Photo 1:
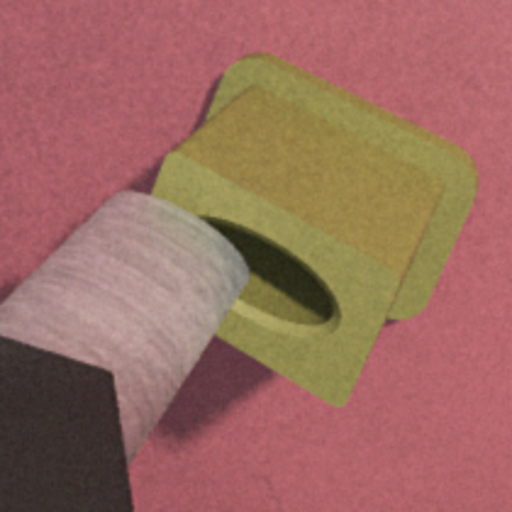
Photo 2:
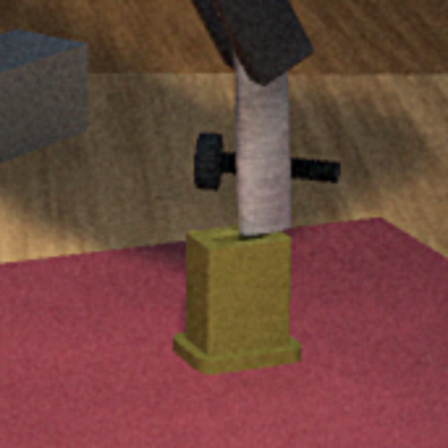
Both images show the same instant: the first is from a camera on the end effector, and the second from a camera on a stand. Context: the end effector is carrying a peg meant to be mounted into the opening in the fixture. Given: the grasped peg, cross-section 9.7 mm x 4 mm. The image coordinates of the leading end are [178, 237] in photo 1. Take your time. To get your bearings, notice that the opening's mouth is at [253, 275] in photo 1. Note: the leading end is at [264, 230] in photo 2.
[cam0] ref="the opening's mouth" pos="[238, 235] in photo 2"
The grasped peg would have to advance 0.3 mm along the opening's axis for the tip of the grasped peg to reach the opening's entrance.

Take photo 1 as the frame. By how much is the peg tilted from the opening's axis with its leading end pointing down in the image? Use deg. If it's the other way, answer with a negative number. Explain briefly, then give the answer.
Leading end at [178, 237]
10 mm back along its center line: [124, 302]
If it were straight, that would be at [121, 296]
The difference has a component of 5.2 px down in the image
At about 17.46 px/mm, that's 5.2 / 17.46 = 0.3 mm
Its back end leans asin(0.3 / 10) = 2° that way, so its leading end points up in the image
=> -2
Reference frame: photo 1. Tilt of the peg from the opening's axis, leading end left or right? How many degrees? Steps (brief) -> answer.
Leading end at [178, 237]
10 mm back along its center line: [124, 302]
If it were straight, that would be at [121, 296]
The difference has a component of 3.8 px right
At about 17.08 px/mm, that's 3.8 / 17.08 = 0.2 mm
Its back end leans asin(0.2 / 10) = 1° that way, so its leading end points left
=> left, 1 degree
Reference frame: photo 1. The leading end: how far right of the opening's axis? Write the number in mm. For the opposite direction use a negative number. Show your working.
Leading end at [178, 237], opening at [253, 275]
Gap along the axis ≈ 0.3 mm
Pushed straight in, it lands at [180, 236]
Its miss has a component of 75.0 px left
Scale that way ≈ 15.87 px/mm
Offset = 75.0 / 15.87 = 4.7 mm
=> -4.7
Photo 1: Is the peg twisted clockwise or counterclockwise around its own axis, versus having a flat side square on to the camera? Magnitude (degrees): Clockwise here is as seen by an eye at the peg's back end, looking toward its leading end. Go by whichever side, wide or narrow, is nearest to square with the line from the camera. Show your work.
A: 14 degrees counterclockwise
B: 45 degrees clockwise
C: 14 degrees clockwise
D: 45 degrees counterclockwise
Across its leading end, its midline runs from [112, 199] to [247, 277]
Square to the camera, that would run from [120, 185] to [238, 292]
So it's rolled about 14° counterclockwise
=> A
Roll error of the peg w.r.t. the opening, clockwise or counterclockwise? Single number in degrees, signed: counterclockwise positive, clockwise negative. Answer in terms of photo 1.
-1
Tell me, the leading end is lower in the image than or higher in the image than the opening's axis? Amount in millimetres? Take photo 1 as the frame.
higher, 1.6 mm
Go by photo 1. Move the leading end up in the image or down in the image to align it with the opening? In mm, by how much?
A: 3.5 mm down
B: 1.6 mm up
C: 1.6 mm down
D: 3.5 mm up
C
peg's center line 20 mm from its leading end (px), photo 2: [262, 115]
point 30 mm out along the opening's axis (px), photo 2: [240, 62]
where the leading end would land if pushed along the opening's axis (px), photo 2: [264, 232]
